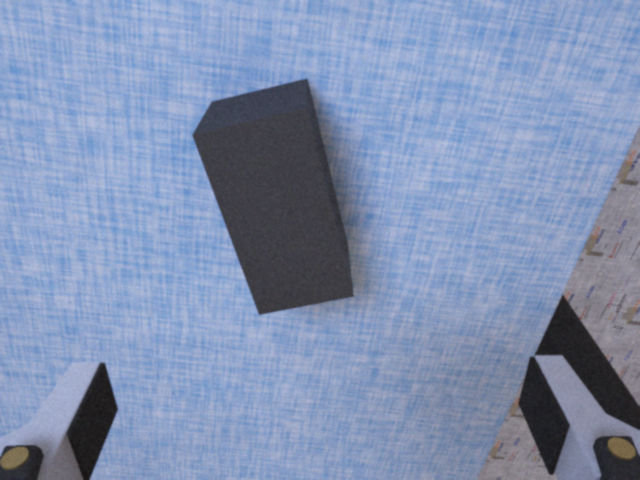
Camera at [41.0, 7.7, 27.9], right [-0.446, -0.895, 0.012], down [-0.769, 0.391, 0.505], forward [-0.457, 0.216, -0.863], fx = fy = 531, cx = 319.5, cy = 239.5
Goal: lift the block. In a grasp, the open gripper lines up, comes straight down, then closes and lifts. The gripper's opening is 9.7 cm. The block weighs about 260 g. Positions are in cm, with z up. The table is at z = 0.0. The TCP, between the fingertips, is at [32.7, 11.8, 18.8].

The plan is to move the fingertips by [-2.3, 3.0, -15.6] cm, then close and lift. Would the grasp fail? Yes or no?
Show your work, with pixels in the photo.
Open fingertips: [189, 211] and [376, 208]
Their height above the table: 3.3 cm
Way in: clear.
The fingers overlap it by 2.0 cm from their tips.
Width at the pads: 5.6 cm
Once gripped, the pads press on it about 10° from head-on.
Weight: about 260 g
Center of mass: [282, 199], 0.3 cm horizontally from the middle of where it's gripped
The pads can hold that.
Answer: No
